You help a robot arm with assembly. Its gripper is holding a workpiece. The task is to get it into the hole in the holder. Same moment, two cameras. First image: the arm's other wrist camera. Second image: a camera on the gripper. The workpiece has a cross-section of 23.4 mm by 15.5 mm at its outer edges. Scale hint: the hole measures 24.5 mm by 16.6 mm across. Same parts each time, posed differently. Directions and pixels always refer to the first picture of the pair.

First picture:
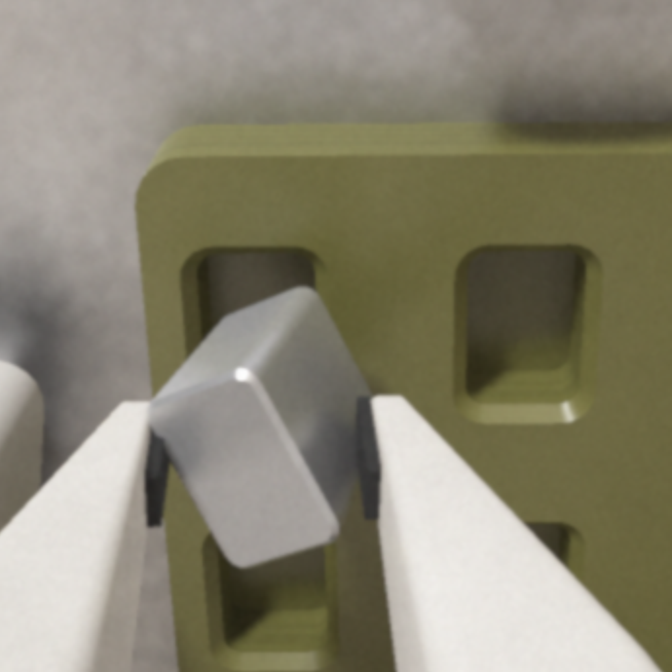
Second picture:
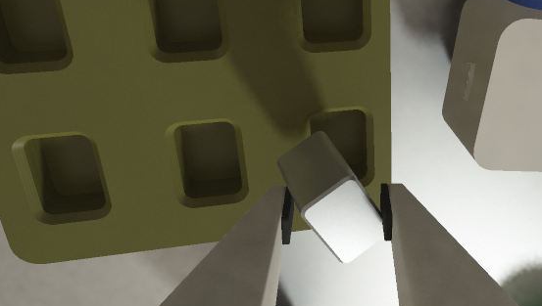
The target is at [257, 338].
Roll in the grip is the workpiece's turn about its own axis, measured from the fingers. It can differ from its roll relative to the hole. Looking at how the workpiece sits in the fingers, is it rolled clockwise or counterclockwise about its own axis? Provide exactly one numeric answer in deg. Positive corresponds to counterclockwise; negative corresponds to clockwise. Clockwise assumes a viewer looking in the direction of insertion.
29

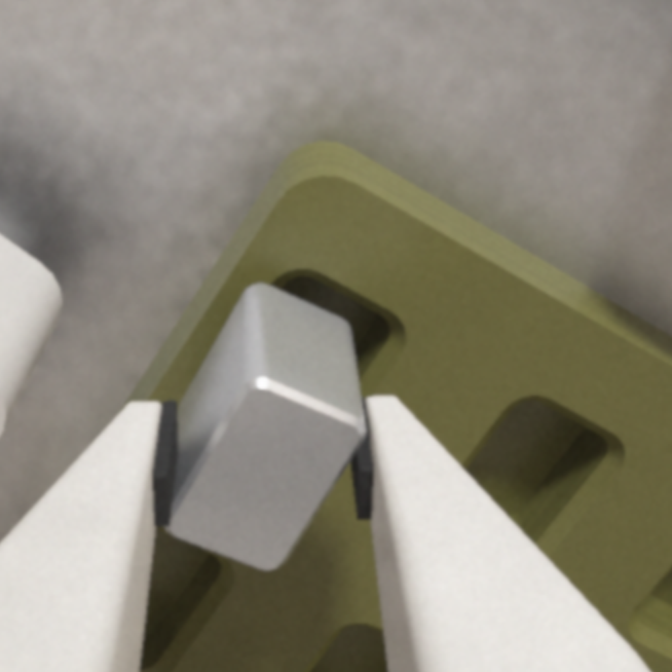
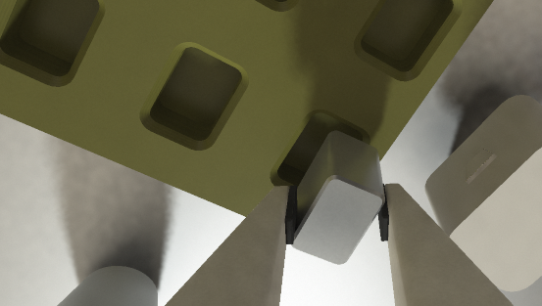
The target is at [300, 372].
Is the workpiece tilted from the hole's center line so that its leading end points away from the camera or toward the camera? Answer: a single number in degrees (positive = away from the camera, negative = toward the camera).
-1
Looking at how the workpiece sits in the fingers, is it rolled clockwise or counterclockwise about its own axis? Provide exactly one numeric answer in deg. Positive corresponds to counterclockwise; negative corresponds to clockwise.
-28

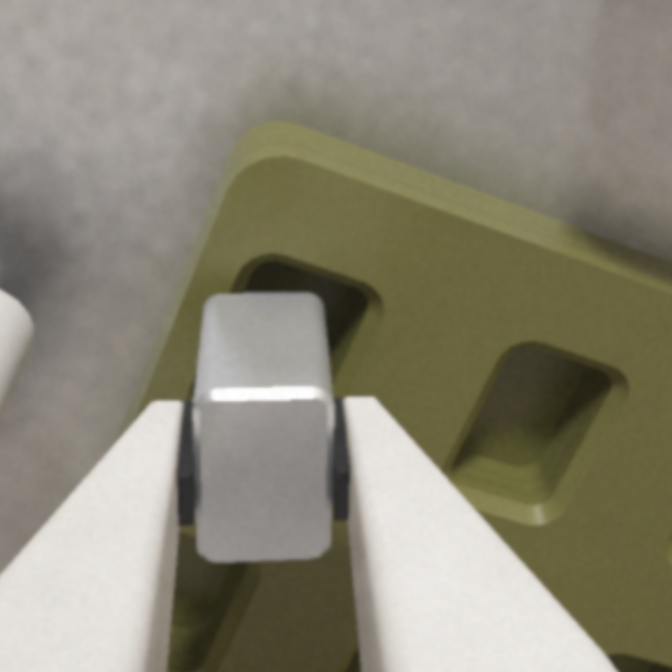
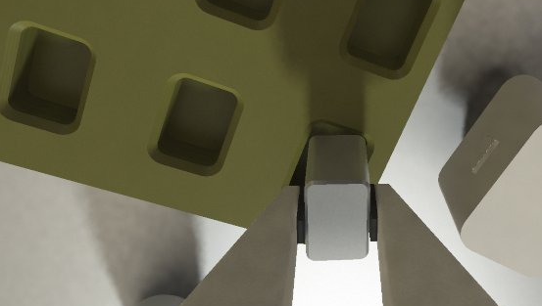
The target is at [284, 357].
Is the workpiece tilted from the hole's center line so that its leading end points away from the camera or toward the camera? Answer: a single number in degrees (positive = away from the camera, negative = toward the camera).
0
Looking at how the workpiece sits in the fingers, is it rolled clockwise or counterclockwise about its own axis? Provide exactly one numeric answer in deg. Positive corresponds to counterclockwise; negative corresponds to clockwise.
0

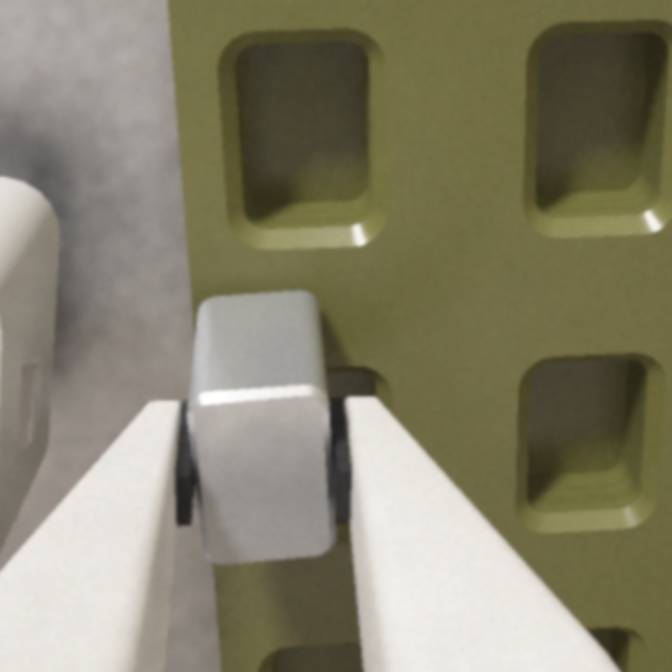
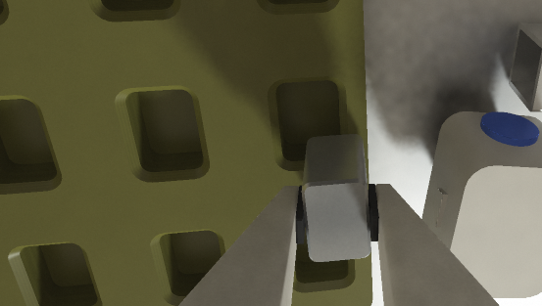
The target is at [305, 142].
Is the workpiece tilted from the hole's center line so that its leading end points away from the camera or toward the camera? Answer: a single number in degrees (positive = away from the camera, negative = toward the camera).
-2
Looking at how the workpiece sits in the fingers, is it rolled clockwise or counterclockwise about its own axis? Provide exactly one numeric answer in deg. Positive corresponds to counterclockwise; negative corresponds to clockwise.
4

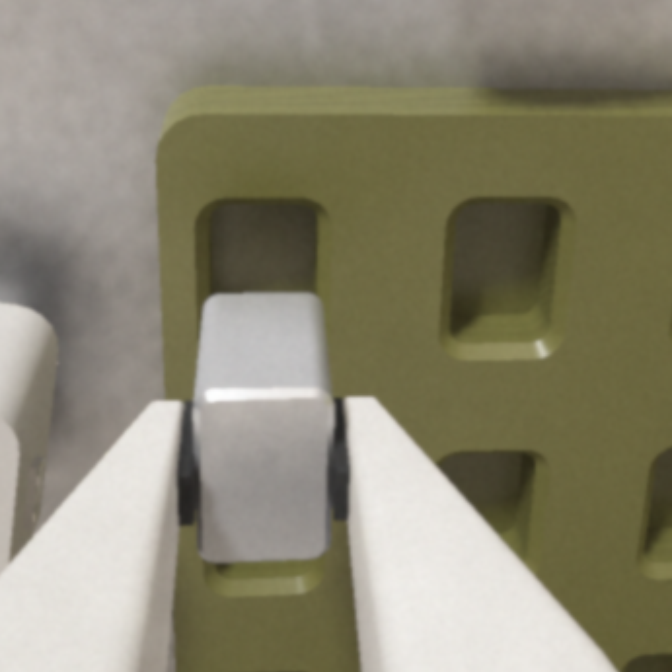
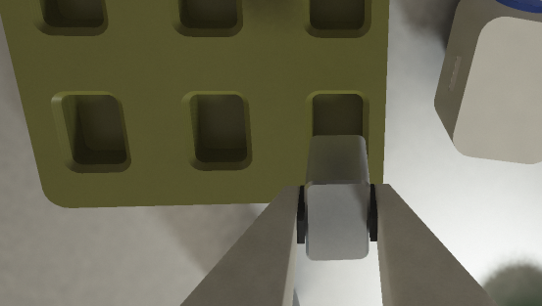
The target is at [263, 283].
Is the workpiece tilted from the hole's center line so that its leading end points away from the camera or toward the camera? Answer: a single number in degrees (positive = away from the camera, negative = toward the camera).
0
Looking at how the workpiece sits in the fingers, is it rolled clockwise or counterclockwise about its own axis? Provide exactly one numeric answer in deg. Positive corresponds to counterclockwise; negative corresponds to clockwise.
0
